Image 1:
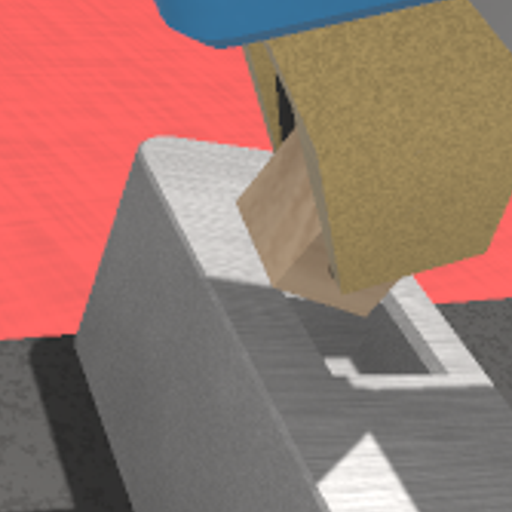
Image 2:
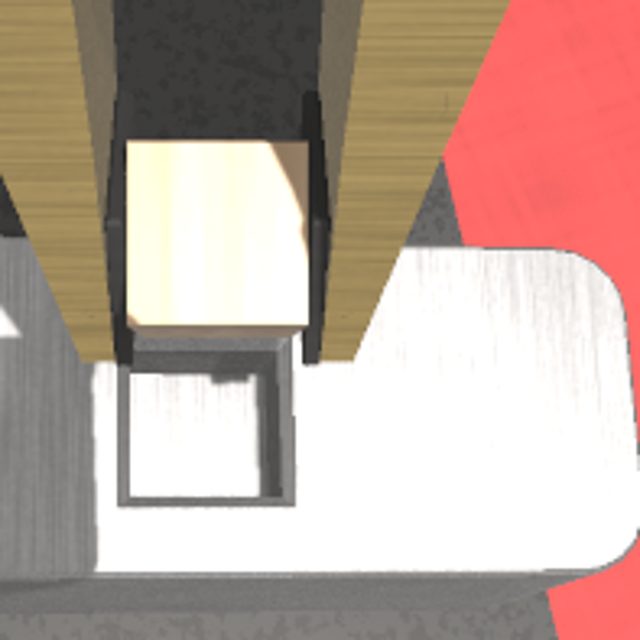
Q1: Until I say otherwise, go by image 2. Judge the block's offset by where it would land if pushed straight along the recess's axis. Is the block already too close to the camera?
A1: No

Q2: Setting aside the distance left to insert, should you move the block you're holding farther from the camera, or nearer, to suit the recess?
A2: Nearer

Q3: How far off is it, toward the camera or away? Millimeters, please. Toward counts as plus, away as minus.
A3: -12.8 mm

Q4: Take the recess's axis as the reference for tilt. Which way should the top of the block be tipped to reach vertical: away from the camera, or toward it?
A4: away
